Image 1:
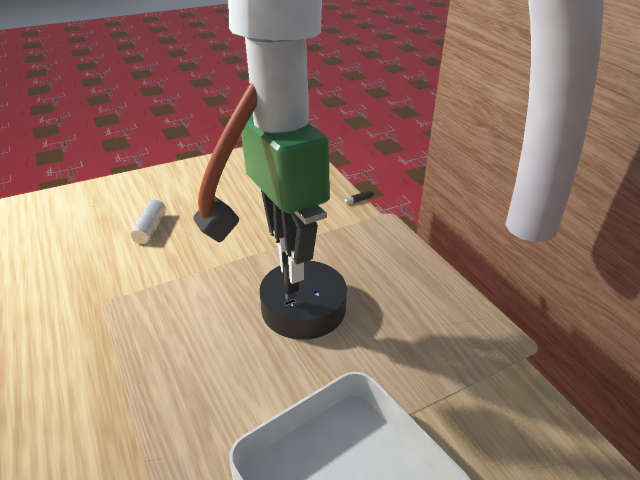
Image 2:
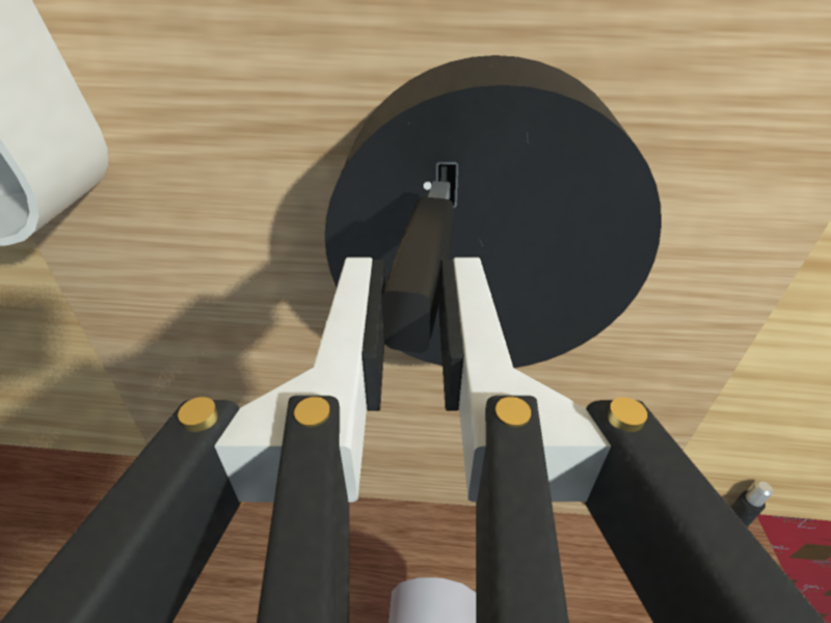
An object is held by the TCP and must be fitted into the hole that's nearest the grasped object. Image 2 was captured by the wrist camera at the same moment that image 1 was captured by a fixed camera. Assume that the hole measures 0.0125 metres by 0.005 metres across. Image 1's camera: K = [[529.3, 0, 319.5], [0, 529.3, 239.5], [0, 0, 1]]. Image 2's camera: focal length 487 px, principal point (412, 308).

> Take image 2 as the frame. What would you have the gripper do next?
Tilt the object's rear end 5.9° right, pivoting on its tip. Move the object 1.5 mm right and 1.1 mm to the near side. Then push it straight in.

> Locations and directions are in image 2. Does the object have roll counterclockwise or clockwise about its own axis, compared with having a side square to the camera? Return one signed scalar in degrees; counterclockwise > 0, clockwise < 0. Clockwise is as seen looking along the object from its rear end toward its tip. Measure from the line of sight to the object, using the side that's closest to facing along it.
12.4

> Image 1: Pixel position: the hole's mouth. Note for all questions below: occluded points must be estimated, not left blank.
(289, 302)

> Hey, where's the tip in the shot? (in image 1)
(291, 297)

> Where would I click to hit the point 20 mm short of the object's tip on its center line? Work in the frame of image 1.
(291, 285)

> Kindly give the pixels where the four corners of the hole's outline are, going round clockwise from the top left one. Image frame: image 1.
(283, 303), (293, 299), (296, 301), (285, 305)

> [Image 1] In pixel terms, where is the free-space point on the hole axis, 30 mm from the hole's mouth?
(289, 282)

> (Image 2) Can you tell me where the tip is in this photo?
(440, 202)

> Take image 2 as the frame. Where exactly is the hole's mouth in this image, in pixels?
(446, 185)

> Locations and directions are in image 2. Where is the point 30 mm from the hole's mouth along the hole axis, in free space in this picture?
(444, 243)

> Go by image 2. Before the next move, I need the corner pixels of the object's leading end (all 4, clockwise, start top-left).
(432, 180), (449, 182), (447, 223), (431, 222)

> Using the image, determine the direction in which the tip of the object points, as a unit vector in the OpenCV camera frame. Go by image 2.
[0.17, -0.62, 0.76]

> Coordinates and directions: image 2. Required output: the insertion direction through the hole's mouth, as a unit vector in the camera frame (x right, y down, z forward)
[0.07, -0.63, 0.77]

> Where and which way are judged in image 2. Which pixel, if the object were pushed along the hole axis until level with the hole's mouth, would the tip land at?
(441, 189)

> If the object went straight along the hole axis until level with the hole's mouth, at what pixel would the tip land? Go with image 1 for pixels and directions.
(291, 302)

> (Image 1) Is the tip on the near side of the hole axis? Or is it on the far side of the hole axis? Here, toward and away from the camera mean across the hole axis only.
Near side
